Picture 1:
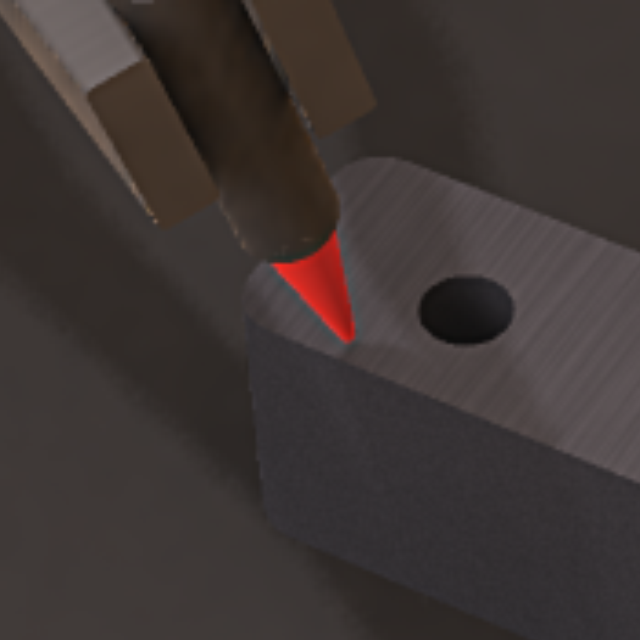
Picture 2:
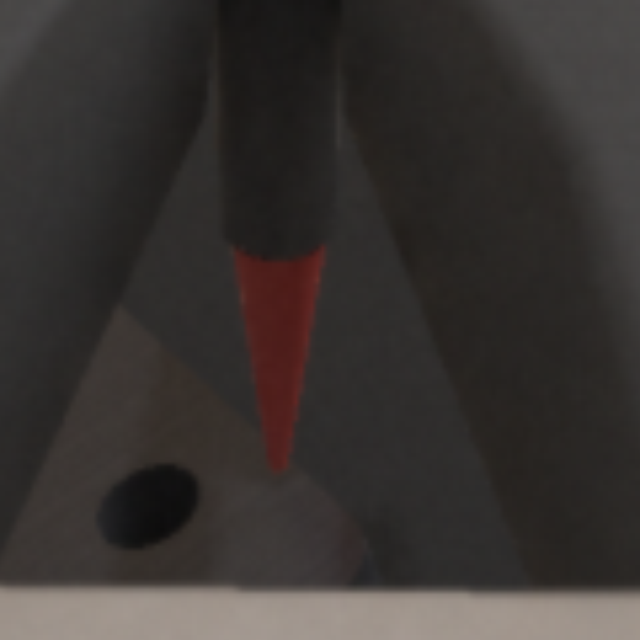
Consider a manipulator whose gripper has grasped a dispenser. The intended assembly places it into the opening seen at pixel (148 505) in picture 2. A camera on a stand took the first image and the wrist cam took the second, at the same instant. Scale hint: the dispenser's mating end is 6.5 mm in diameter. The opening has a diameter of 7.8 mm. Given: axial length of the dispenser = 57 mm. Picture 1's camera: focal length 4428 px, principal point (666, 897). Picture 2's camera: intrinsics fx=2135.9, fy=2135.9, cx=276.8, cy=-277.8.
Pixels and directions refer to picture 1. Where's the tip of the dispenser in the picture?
(347, 334)

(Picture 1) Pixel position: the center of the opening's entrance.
(466, 310)

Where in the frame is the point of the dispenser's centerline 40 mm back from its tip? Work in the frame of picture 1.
(212, 69)

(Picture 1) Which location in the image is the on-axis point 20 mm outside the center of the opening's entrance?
(457, 127)

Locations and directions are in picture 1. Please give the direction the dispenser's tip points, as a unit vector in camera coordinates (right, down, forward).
[0.17, 0.35, 0.92]

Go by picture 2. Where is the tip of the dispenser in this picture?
(277, 466)

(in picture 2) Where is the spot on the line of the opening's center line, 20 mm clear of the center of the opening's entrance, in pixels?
(58, 292)

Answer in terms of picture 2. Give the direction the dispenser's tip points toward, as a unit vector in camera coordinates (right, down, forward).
[0.00, 0.96, 0.28]

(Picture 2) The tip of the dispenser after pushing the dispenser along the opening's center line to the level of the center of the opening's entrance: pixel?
(283, 482)

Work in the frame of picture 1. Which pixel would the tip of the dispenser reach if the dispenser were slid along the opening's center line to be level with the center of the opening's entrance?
(349, 347)

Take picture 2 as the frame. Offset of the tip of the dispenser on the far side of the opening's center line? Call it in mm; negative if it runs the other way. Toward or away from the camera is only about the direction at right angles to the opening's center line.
-3.6

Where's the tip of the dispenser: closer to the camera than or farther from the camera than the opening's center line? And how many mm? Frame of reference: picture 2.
closer, 3.6 mm

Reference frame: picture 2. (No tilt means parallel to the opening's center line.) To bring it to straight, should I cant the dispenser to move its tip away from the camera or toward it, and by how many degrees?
Tip away from the camera, 4°

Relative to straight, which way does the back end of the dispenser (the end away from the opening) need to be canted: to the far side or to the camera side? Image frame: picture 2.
Camera side

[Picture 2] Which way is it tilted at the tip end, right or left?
left

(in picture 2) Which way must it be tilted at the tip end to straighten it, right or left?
right

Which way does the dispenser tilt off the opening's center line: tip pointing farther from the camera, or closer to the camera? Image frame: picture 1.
farther

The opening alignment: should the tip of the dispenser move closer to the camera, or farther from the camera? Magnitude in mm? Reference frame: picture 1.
farther, 3.4 mm

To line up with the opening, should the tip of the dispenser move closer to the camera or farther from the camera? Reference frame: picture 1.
farther
